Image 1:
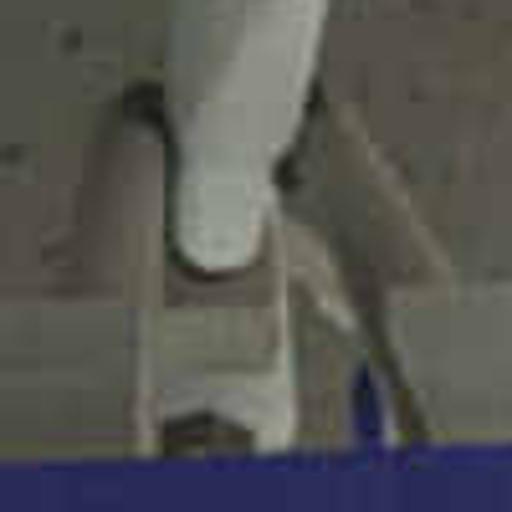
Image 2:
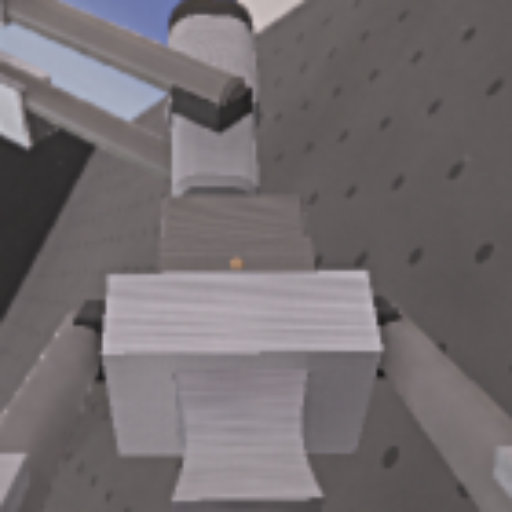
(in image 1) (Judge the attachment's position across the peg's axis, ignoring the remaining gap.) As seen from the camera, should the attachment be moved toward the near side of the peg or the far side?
near
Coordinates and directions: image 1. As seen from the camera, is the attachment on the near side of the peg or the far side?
far
